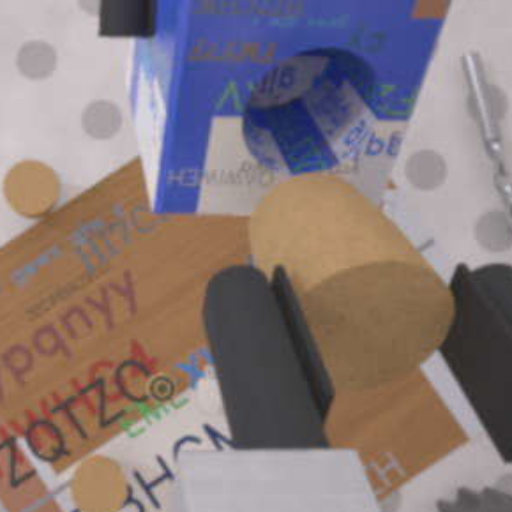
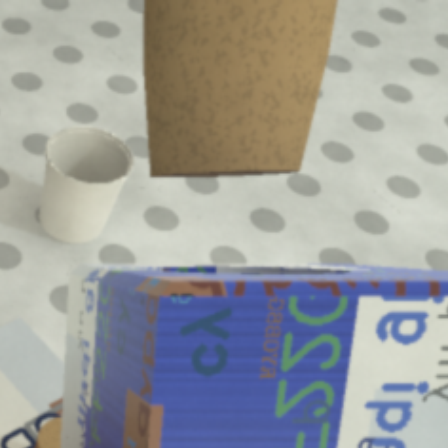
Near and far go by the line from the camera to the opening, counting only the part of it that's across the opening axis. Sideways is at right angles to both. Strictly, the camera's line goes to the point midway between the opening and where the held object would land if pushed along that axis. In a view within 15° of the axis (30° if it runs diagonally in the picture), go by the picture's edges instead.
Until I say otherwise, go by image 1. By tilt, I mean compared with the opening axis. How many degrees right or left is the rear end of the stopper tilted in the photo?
2° right.
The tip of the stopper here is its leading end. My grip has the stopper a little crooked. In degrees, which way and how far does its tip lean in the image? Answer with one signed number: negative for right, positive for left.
2°
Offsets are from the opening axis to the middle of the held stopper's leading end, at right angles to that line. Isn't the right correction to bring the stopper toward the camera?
Yes
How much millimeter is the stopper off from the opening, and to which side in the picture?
10.5 mm to the left
